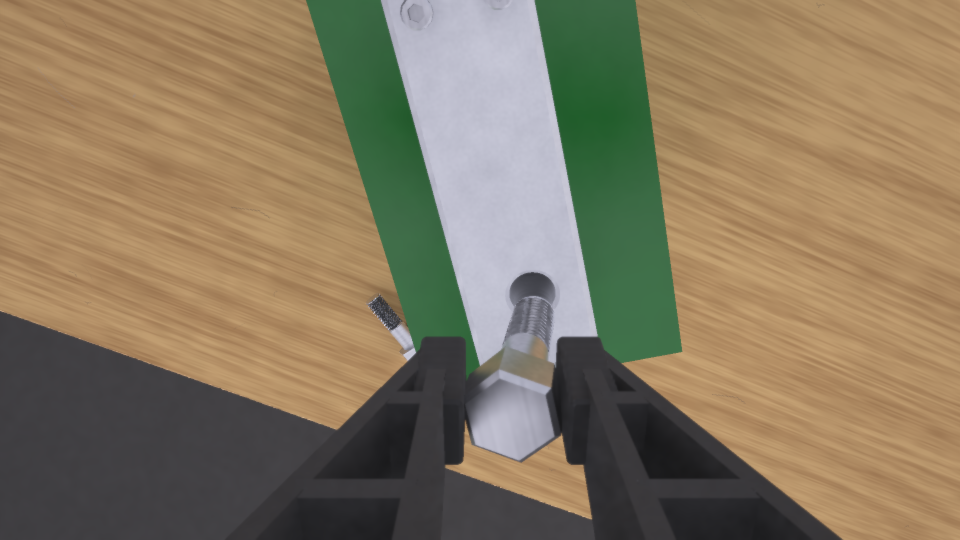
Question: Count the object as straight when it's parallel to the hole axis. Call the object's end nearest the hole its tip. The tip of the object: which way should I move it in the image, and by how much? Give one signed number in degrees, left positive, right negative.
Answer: 7°
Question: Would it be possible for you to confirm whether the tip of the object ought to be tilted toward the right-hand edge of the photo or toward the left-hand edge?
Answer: It ought to be tilted toward the left-hand edge.
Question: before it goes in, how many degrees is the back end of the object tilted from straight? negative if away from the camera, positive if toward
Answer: +4°
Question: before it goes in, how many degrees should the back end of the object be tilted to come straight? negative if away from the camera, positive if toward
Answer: -4°
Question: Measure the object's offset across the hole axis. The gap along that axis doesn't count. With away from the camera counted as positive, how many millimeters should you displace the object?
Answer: -1 mm
